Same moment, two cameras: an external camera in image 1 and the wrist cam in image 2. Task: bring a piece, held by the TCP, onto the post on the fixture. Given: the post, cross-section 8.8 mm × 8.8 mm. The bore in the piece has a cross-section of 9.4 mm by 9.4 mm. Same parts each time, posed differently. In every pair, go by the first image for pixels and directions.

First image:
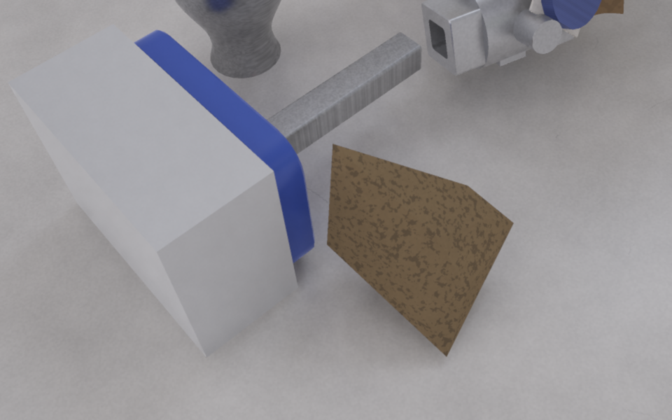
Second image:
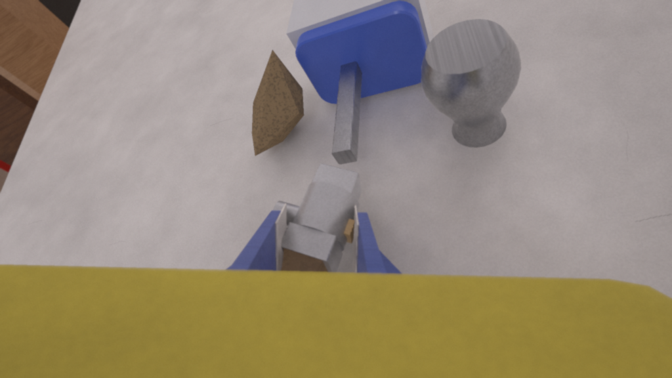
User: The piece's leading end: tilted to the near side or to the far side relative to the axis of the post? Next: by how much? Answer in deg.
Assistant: Far side, 10.7 degrees

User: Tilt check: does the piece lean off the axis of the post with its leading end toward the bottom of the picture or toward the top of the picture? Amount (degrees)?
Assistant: Up, 12.5 degrees

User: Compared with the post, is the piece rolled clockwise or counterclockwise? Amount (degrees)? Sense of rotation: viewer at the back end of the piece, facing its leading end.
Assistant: Clockwise, 17.3 degrees
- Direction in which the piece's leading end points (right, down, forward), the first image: [-0.91, 0.38, -0.19]
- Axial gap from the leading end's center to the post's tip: 0.96 cm

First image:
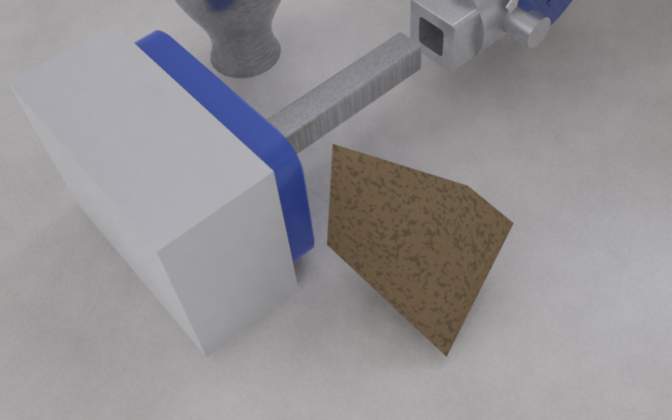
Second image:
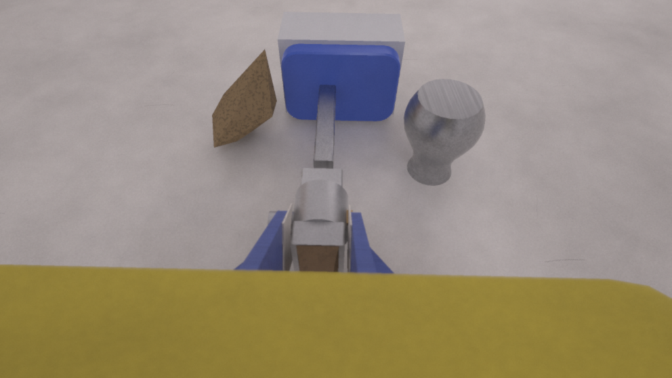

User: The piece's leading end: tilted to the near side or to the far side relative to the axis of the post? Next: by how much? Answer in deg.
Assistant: 0.0 degrees

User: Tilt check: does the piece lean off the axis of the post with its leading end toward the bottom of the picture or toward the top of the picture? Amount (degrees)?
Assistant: 0.0 degrees

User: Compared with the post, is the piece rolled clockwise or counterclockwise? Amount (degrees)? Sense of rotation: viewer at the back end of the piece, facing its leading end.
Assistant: 0.0 degrees
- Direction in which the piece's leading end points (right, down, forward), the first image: [-0.76, 0.56, -0.34]
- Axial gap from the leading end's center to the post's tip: 0.80 cm

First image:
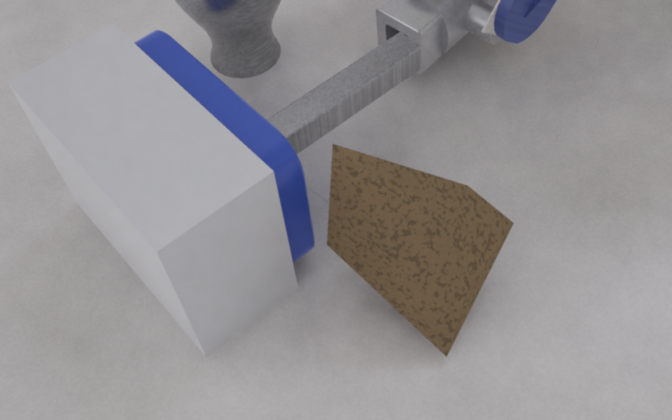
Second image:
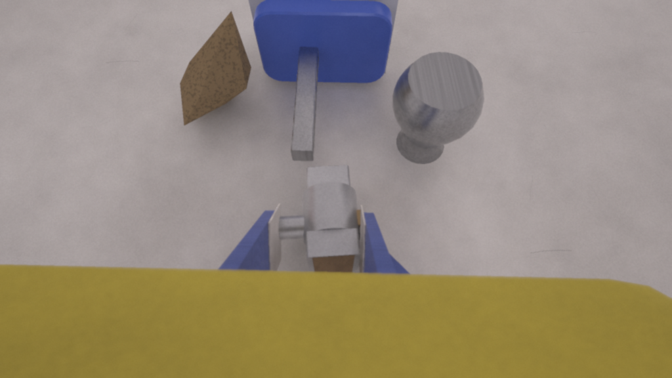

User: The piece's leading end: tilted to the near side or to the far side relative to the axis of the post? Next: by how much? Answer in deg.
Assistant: Near side, 0.9 degrees

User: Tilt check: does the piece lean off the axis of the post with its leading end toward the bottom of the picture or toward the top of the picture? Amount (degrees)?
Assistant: Down, 5.8 degrees

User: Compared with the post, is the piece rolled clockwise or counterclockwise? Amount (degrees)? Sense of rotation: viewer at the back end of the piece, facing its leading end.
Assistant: 0.0 degrees
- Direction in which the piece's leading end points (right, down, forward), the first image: [-0.69, 0.64, -0.34]
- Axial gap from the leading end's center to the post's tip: 0.54 cm

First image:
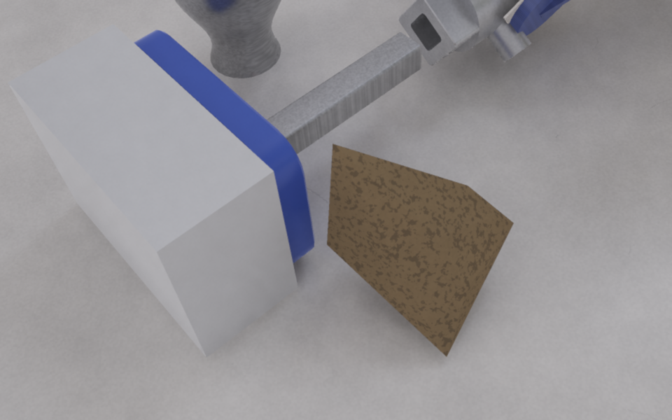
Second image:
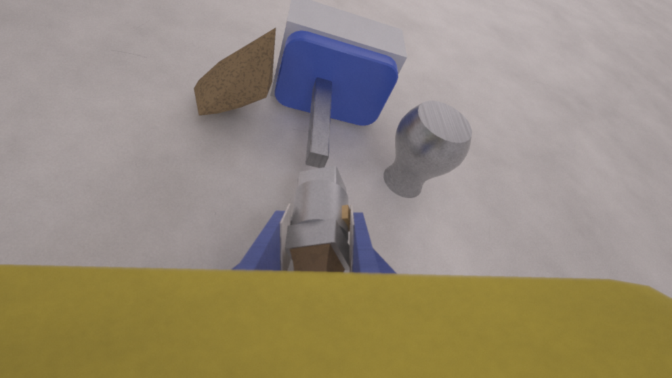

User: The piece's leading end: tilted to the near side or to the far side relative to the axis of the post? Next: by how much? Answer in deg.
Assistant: 0.0 degrees

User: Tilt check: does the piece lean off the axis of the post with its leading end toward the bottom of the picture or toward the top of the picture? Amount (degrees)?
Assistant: 0.0 degrees

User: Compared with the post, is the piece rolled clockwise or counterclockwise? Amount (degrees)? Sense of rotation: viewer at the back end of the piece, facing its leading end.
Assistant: Counterclockwise, 34.0 degrees
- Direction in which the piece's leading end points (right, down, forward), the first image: [-0.76, 0.56, -0.34]
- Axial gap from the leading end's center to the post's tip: 0.96 cm

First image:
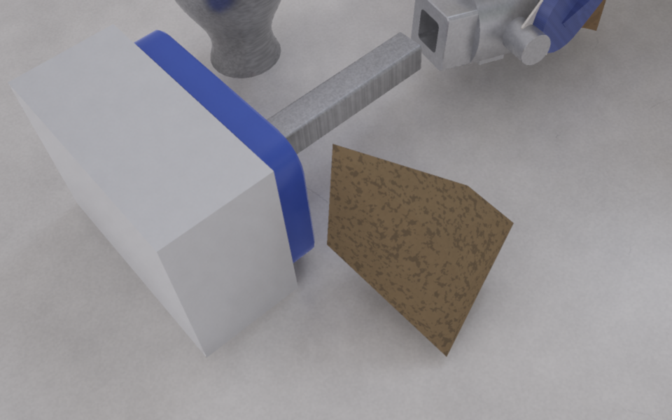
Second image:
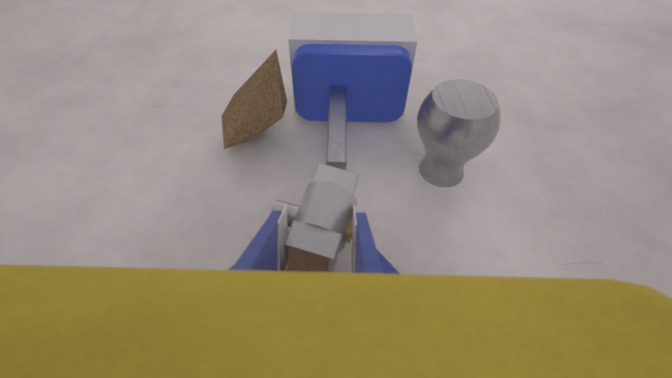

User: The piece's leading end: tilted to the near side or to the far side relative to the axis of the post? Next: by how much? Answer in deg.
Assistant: Far side, 2.5 degrees

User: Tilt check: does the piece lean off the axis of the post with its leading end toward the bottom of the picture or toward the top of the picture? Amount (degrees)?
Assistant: Up, 17.1 degrees

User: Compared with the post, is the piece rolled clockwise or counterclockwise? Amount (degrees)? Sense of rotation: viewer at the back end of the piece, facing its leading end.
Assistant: Clockwise, 4.3 degrees
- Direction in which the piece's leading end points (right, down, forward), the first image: [-0.90, 0.30, -0.33]
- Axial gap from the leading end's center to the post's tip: 0.75 cm

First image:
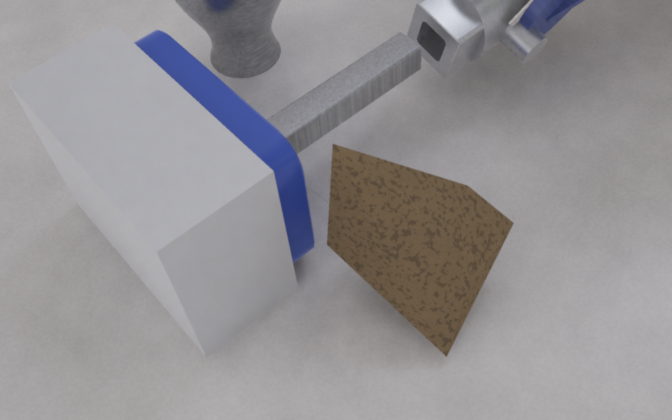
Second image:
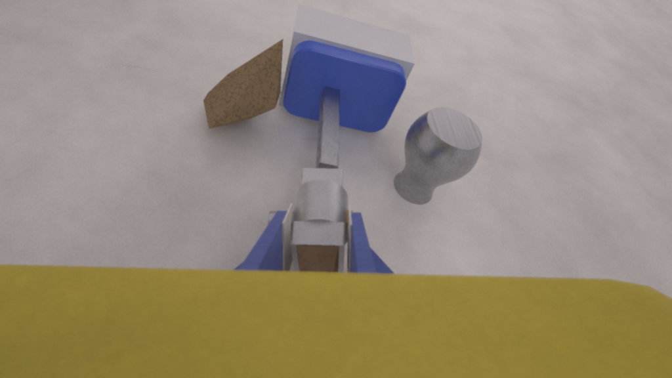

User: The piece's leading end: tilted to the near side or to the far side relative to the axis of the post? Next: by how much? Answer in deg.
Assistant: 0.0 degrees

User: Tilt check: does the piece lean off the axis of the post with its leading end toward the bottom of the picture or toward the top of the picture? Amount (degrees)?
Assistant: 0.0 degrees

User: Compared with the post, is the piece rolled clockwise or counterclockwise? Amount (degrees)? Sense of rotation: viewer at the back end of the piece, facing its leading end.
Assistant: Counterclockwise, 15.0 degrees
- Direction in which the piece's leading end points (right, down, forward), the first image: [-0.76, 0.56, -0.34]
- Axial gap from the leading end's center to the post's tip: 0.65 cm
